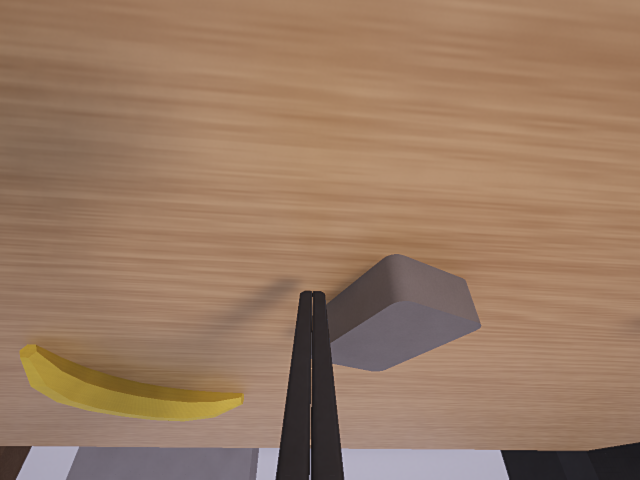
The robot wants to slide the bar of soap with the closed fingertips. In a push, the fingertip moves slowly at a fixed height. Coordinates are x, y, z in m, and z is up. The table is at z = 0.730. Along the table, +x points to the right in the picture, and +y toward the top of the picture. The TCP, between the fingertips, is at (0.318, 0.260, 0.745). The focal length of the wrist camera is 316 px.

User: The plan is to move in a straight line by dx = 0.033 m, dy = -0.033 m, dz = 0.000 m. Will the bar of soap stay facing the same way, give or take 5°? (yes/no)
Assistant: yes
